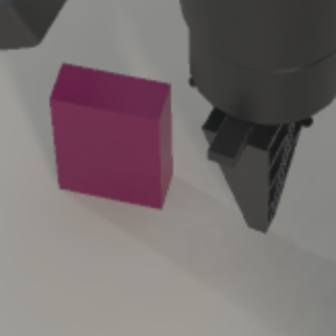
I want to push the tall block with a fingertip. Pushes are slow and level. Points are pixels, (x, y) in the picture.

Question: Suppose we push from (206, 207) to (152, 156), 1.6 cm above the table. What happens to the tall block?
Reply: It slides, and turns counterclockwise by about 10° (seen from above).
